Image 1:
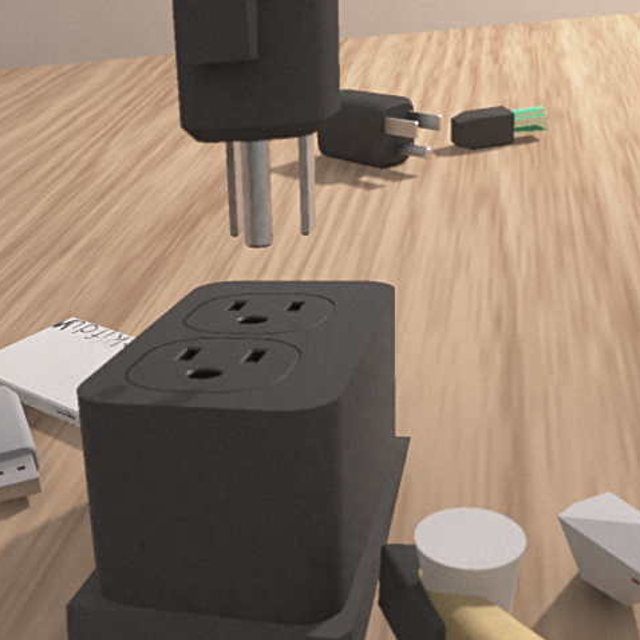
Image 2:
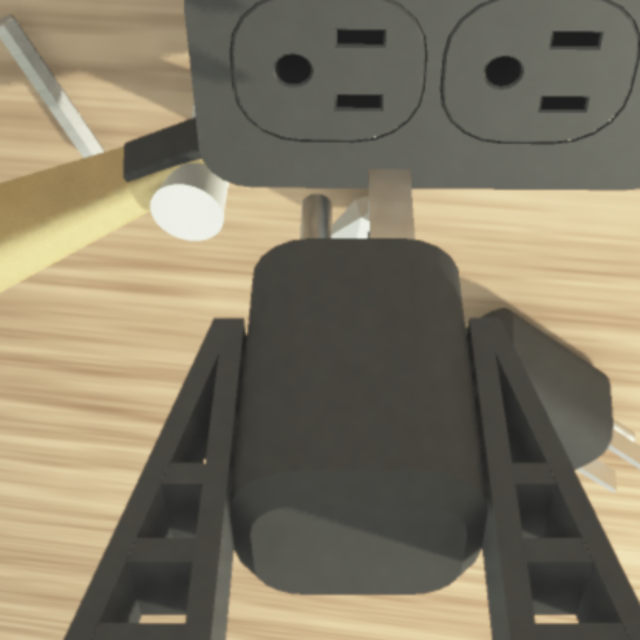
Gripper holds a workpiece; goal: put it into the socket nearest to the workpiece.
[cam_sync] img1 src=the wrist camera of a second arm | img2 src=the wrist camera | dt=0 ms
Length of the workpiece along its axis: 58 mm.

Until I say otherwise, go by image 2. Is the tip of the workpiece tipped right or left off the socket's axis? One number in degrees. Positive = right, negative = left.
0
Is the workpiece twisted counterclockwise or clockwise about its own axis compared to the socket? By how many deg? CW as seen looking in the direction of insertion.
counterclockwise, 1°
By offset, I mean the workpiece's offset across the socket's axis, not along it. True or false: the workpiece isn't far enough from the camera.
False
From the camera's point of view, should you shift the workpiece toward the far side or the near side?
The near side
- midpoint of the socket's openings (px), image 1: (213, 363)
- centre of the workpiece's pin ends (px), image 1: (266, 238)
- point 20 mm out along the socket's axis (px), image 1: (206, 254)
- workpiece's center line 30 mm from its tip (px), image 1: (259, 59)
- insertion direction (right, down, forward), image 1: [0.09, 0.94, 0.33]
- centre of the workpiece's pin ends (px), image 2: (354, 203)
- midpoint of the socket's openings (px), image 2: (328, 71)
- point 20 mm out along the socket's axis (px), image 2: (326, 146)
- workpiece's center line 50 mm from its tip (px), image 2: (357, 486)
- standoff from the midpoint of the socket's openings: 21.7 mm
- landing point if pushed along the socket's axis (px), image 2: (353, 118)
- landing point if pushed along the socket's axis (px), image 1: (271, 357)
